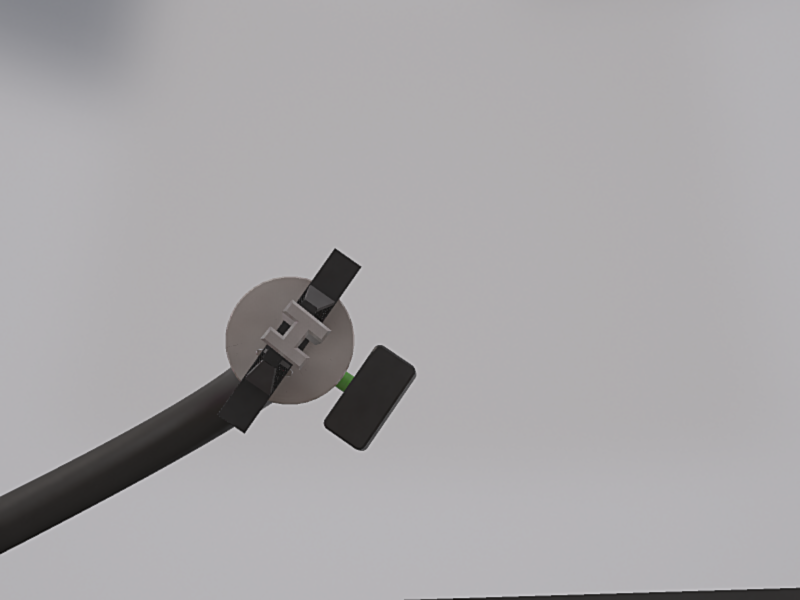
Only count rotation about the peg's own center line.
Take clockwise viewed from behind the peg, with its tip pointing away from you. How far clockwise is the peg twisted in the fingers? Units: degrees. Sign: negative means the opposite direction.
-4

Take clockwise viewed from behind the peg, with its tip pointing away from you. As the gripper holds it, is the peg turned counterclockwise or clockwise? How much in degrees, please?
Counterclockwise, 4 deg

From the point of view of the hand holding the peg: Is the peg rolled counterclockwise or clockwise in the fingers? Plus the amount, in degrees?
Counterclockwise, 4 deg

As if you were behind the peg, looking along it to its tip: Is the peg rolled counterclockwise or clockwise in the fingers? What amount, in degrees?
Counterclockwise, 4 deg
